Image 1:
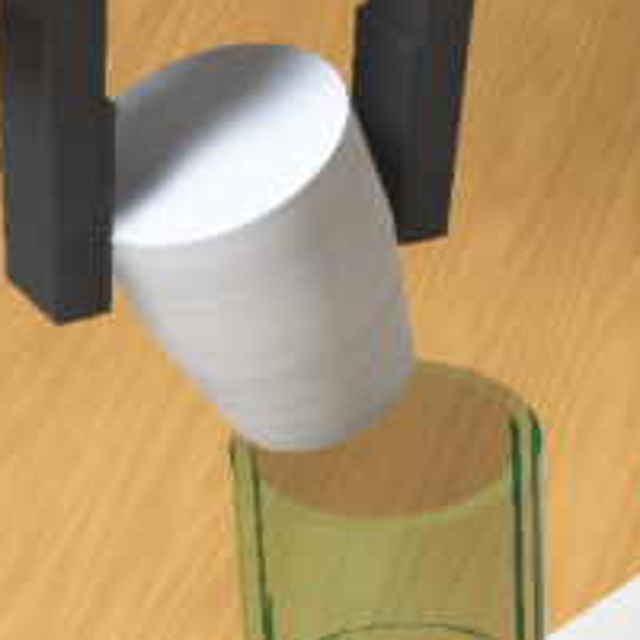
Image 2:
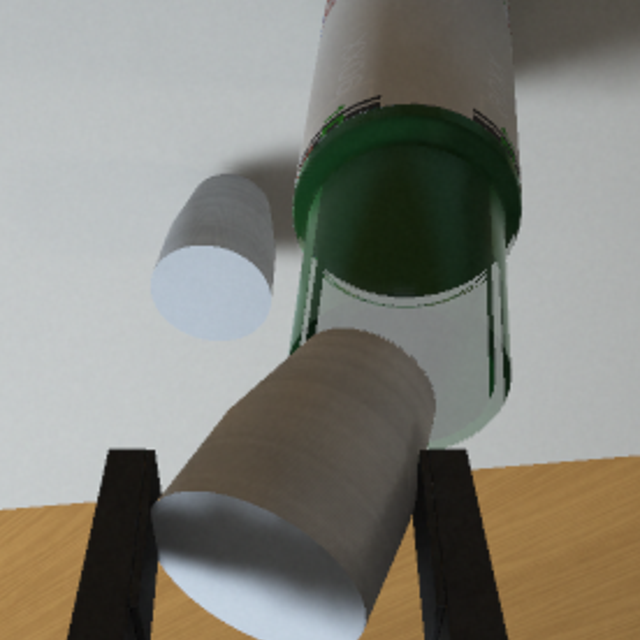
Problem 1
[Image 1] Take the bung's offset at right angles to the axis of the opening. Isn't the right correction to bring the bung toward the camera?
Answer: Yes
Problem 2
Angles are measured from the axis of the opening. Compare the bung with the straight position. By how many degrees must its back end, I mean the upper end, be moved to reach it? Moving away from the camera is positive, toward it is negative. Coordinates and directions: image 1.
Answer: +10.4°
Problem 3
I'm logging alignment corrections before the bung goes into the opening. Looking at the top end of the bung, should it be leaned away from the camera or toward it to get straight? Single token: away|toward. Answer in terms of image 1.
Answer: away
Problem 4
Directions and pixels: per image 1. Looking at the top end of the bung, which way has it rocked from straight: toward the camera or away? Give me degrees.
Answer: Toward the camera, 10.4°
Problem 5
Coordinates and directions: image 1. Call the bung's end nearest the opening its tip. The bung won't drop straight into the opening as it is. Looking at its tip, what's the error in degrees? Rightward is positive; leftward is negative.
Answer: +16.6°
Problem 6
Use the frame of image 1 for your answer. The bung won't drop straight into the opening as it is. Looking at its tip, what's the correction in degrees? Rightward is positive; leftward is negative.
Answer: -16.6°
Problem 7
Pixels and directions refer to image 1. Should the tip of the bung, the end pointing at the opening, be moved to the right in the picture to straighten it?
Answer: No
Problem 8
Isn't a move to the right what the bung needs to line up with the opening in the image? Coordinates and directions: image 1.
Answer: Yes
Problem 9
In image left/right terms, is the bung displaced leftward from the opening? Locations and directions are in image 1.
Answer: Yes
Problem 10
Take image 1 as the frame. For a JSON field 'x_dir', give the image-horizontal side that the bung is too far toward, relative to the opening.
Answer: left
